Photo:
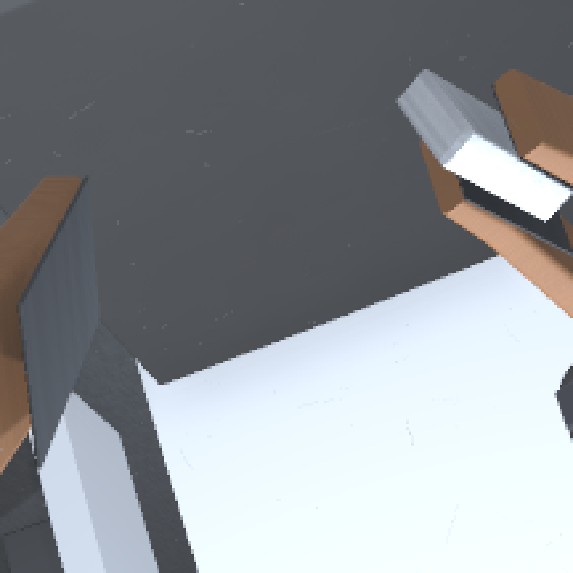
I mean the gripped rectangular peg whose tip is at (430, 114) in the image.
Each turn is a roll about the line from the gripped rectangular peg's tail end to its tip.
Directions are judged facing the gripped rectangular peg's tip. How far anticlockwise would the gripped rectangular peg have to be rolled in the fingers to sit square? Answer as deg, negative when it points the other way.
-15
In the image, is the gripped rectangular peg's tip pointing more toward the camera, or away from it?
Toward
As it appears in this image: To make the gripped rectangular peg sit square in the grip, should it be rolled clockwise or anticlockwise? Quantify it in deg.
Clockwise, 15 deg
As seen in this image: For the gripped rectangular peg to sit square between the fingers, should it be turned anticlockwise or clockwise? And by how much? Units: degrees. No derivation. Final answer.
Clockwise, 15 deg
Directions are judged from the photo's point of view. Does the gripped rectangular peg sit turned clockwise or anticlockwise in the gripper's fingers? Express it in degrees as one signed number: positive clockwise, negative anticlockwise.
-15
